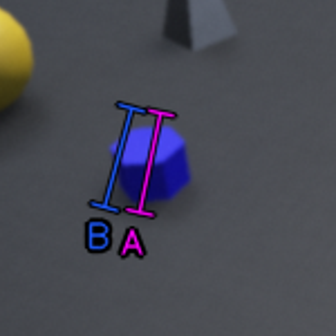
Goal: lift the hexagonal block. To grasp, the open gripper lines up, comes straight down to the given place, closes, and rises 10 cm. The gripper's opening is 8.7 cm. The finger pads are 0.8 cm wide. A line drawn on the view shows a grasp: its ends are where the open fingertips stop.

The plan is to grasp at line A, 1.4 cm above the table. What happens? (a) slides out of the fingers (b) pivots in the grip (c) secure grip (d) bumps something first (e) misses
c
